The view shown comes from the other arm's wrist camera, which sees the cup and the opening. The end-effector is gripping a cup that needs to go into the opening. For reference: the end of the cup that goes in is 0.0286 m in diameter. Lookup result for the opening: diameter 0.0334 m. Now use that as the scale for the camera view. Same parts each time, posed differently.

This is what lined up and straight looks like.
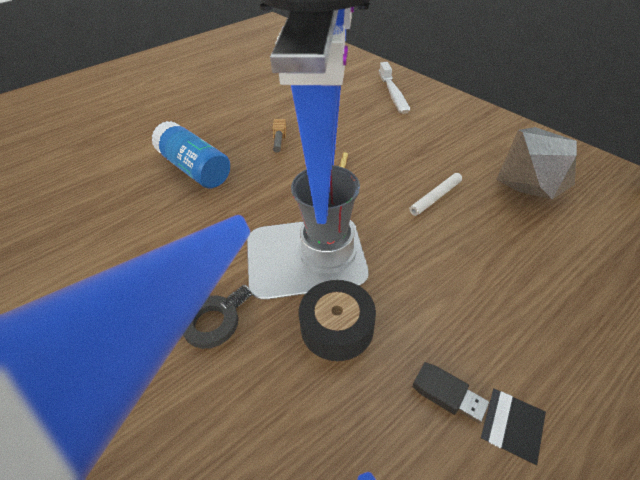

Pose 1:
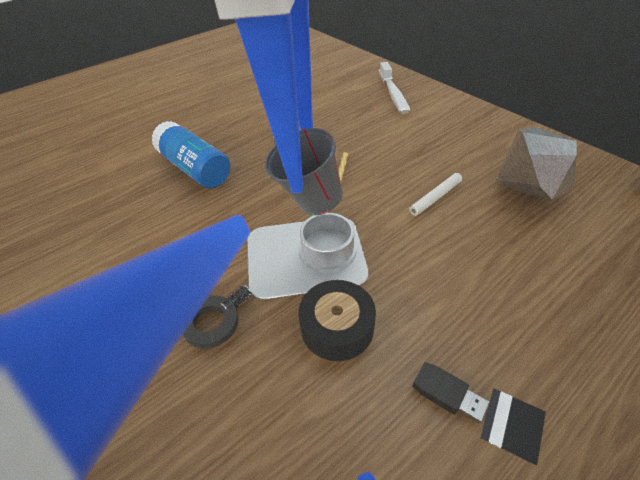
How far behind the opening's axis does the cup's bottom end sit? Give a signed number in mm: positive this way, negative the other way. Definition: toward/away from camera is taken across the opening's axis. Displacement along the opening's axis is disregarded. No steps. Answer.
-0.4

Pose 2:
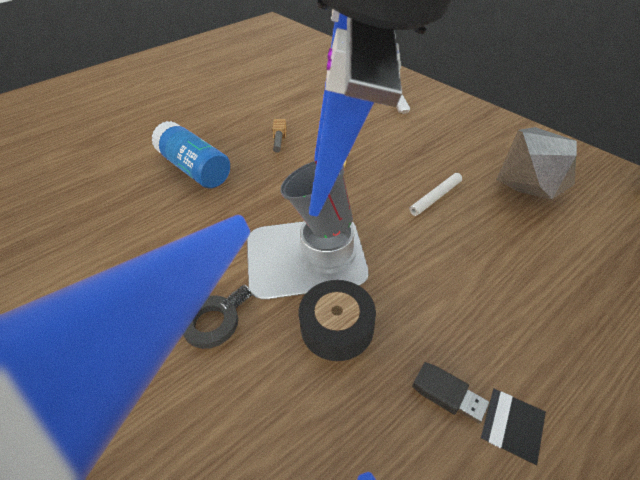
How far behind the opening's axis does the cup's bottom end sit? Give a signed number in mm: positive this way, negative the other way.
-1.3

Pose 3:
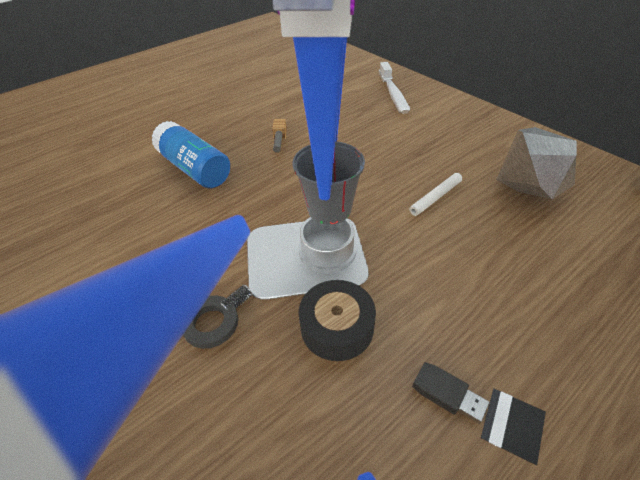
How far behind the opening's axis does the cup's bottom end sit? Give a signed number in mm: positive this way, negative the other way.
+0.8

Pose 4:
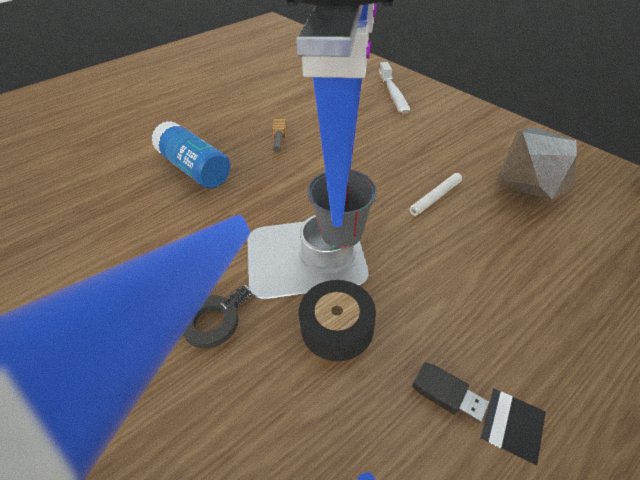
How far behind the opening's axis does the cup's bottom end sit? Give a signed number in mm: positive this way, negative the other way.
-2.5

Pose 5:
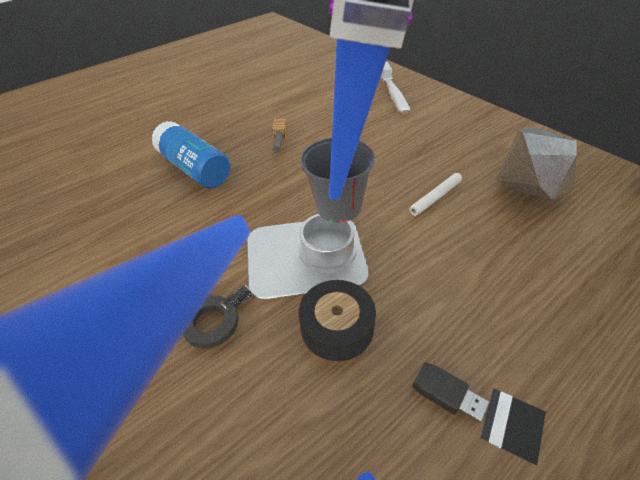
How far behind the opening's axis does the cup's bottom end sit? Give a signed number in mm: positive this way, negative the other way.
-3.3

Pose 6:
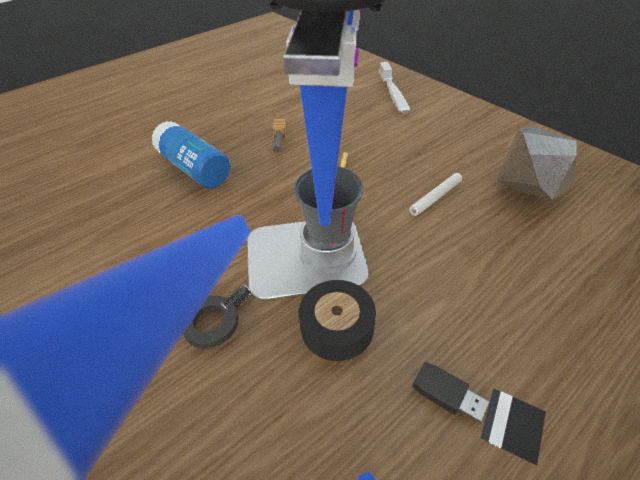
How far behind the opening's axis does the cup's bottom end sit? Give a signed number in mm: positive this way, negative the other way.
-1.7

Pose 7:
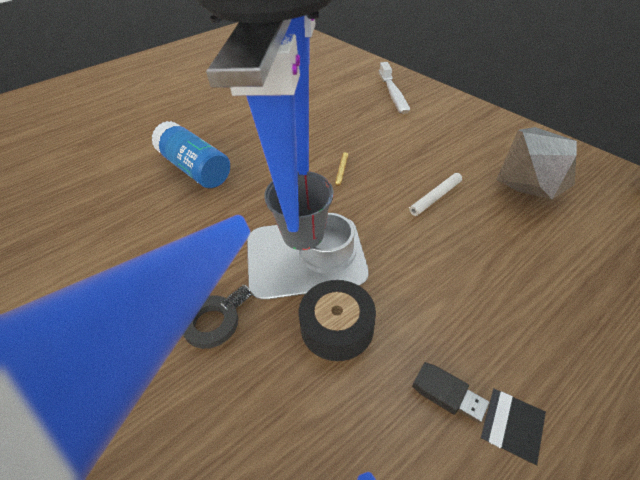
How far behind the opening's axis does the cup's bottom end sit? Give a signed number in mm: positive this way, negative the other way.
-2.3
